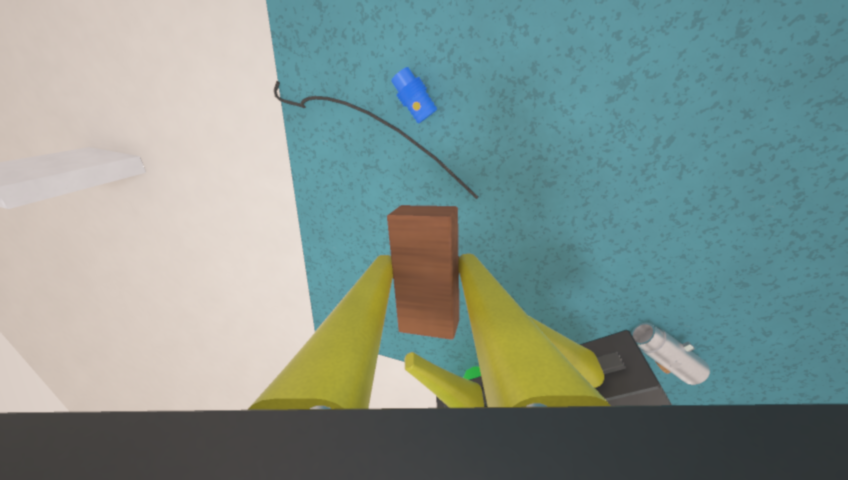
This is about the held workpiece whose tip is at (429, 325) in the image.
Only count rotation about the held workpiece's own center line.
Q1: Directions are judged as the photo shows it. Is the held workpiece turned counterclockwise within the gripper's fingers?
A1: no
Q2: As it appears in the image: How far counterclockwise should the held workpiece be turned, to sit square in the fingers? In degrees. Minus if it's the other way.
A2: 16
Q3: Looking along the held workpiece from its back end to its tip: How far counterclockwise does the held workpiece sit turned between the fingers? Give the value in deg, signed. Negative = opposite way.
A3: -16
